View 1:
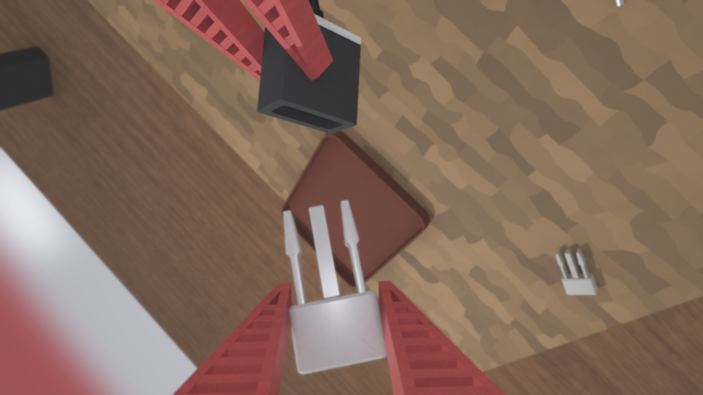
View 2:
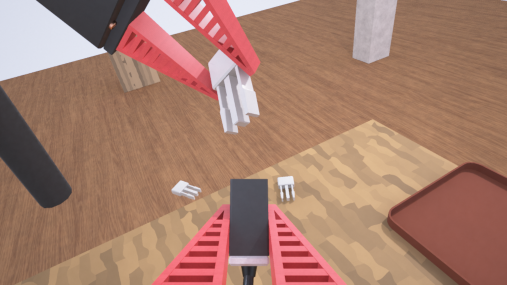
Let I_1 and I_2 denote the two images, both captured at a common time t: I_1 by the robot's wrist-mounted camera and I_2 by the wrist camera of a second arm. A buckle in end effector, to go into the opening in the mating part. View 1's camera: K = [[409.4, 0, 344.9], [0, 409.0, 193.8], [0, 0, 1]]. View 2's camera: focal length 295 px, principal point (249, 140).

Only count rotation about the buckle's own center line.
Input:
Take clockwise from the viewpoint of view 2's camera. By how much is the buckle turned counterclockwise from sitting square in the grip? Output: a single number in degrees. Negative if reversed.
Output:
-0.4
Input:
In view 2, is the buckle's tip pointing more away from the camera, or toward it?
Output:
toward
